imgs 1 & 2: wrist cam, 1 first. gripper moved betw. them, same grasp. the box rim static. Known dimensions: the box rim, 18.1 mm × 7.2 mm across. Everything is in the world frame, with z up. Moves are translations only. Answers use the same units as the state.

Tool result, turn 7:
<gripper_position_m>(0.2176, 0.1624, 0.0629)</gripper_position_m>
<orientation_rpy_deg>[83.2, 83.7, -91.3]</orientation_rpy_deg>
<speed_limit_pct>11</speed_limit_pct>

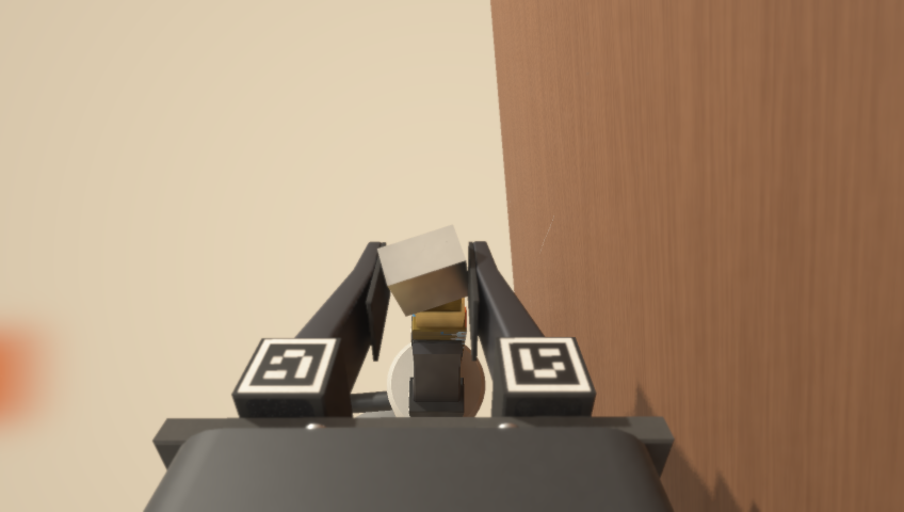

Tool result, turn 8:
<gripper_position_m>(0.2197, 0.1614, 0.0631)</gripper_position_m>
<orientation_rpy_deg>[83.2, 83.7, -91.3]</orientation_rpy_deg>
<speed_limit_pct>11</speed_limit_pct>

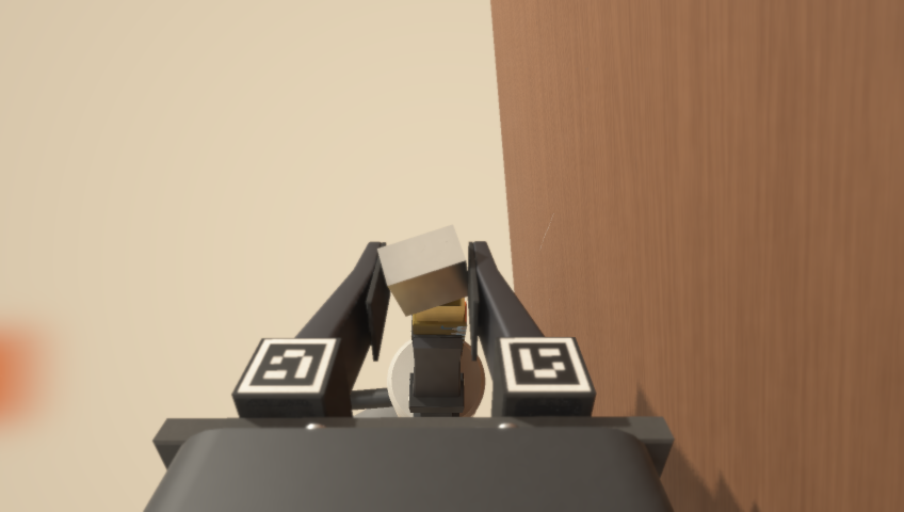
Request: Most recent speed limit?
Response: 11%
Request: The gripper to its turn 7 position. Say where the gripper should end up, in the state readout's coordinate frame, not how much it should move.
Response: (0.2176, 0.1624, 0.0629)
